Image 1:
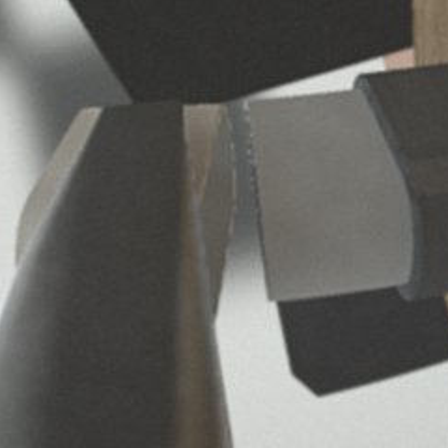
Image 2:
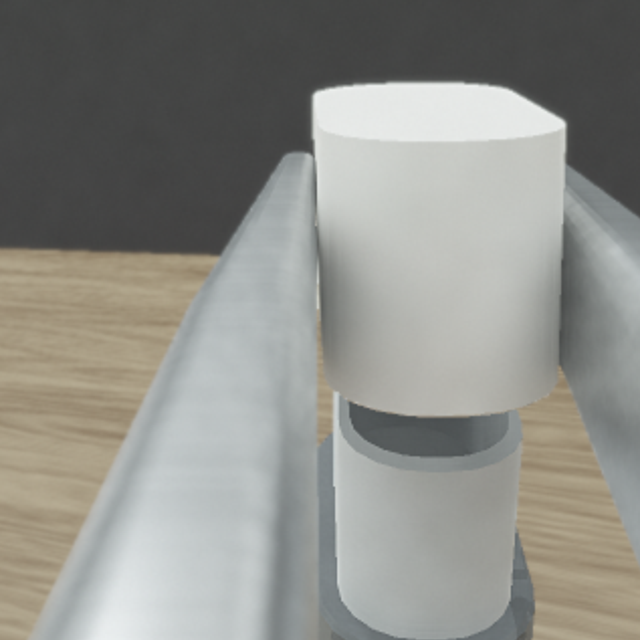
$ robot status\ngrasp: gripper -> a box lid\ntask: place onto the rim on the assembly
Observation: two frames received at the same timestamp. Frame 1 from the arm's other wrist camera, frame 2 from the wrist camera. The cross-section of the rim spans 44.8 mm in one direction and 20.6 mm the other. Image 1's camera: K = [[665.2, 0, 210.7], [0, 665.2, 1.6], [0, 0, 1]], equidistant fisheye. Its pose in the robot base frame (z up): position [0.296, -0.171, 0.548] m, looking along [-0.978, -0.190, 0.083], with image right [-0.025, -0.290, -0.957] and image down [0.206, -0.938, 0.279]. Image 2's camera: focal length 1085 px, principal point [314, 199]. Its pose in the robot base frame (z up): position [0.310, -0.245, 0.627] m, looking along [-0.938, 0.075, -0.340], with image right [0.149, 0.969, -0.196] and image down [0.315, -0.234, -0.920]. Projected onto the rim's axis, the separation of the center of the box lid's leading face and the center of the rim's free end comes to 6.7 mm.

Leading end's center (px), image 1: [218, 210]
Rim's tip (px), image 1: [255, 193]
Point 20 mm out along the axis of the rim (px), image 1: [142, 202]
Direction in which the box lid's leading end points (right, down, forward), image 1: [0.99, -0.07, -0.15]
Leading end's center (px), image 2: [424, 333]
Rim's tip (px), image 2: [419, 366]
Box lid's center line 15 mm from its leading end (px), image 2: [425, 210]
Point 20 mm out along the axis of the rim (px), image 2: [425, 216]
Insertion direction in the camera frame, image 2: [0.00, 0.94, 0.35]
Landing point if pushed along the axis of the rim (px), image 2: [422, 383]
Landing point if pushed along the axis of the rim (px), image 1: [257, 206]

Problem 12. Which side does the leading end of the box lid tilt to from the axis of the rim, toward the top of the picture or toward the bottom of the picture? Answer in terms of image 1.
Down

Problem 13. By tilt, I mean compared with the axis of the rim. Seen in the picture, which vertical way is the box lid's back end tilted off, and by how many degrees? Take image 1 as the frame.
Up, 4°

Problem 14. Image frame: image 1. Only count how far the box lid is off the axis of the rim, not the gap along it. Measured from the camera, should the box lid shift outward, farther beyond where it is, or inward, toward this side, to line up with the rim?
Outward

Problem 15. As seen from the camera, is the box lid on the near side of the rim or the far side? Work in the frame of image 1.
near

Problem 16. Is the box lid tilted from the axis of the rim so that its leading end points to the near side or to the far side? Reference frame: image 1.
Near side

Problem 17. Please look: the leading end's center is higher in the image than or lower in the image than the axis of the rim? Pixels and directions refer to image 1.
Lower

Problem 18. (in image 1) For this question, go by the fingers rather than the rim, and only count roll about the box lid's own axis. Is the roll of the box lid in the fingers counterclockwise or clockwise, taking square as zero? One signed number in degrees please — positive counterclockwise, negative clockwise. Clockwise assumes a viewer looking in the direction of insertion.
1

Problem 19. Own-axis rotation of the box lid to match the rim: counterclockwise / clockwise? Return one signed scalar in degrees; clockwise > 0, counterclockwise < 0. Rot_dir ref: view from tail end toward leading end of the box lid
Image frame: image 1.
1

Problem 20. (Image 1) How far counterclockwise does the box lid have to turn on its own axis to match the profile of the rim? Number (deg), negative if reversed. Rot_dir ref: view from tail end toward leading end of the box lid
-1
